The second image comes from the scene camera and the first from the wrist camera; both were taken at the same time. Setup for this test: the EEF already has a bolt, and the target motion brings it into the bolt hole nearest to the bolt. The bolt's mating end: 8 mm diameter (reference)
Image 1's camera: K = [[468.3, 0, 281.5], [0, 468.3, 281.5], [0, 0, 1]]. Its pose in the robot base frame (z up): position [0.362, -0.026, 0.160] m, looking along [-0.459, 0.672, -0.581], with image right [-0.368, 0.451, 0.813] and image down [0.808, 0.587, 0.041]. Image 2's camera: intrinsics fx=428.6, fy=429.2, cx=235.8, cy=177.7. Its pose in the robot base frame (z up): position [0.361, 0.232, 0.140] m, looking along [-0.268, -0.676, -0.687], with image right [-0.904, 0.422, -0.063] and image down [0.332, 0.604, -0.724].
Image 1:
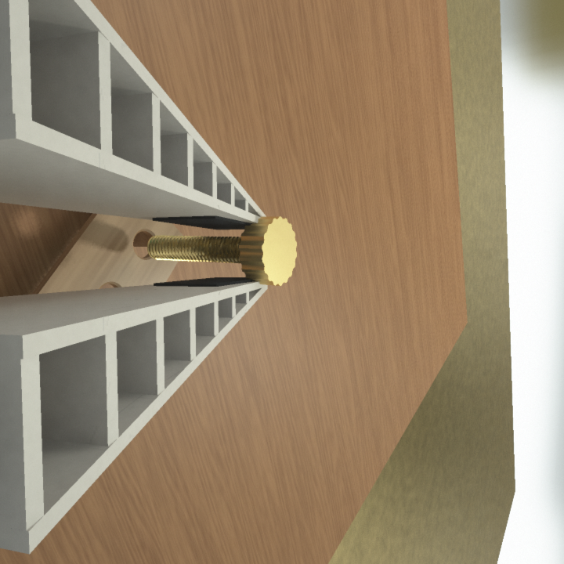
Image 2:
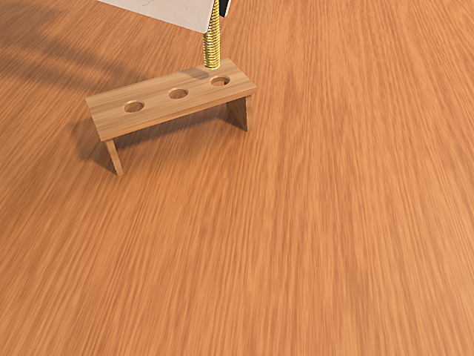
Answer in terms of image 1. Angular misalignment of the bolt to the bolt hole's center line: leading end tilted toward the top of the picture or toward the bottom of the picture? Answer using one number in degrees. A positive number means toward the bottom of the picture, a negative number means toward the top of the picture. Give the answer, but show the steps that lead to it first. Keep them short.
Leading end at [155, 247]
30 mm back along its center line: [229, 249]
If it were straight, that would be at [223, 247]
The difference has a component of 2.7 px toward the bottom of the picture
At about 3.43 px/mm, that's 2.7 / 3.43 = 0.8 mm
Its tail end leans asin(0.8 / 30) = 2° that way, so its leading end points toward the top of the picture
=> -2
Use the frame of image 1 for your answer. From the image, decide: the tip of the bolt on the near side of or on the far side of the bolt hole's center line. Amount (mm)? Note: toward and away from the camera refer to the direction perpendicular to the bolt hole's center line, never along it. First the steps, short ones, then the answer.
Image 1: leading end at [155, 247], bolt hole at [145, 244]
Image 2: leading end at [212, 65], bolt hole at [219, 80]
Let g be the gap along the axis, d the offset away from image 1's camera, and s the offset downward in image 1
s ≈ 1.0 mm
In image 1 it looks 3.0 mm out along the axis: 0.62 g + 0.79 d = 3.0
In image 2 it looks 7.4 mm out along the axis: 0.86 g - 0.25 d - 0.44 s = 7.4
Solving: g = 8.3 mm, d = -2.7 mm
=> 2.7 mm to the near side
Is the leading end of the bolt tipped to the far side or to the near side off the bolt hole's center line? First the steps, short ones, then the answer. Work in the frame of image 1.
If it were straight, the bolt would be seen about 39° from end-on
It's seen about 45° from end-on
Its tail end leans 45 - 39 = 6° to the far side, so its leading end points to the near side
=> near side
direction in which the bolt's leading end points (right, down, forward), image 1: [-0.86, -0.06, 0.50]
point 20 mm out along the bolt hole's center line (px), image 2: [215, 42]
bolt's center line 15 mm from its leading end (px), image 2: [211, 37]
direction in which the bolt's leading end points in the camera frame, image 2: [-0.01, 0.68, 0.73]
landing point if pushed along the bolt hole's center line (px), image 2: [213, 80]
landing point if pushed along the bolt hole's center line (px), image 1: [139, 247]
